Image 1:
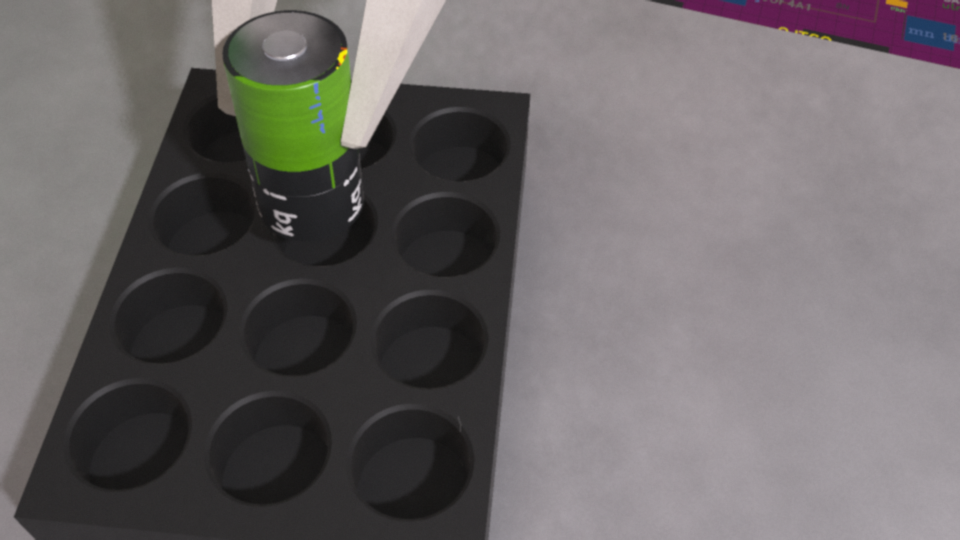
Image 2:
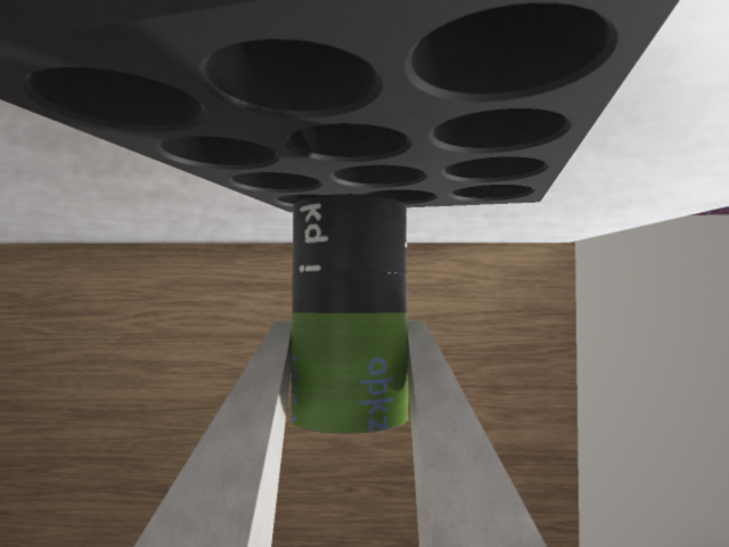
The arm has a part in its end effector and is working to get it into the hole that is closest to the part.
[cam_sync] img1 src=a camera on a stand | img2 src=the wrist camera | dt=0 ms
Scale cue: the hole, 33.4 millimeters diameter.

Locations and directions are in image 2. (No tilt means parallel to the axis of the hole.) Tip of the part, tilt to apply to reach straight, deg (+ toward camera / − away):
2°
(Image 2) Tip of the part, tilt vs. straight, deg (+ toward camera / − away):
-2°
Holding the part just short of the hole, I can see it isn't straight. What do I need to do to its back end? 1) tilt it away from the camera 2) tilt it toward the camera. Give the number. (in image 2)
1
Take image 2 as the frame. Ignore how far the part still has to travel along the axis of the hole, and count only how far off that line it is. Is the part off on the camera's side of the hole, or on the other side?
the other side
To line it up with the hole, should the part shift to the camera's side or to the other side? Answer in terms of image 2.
the camera's side
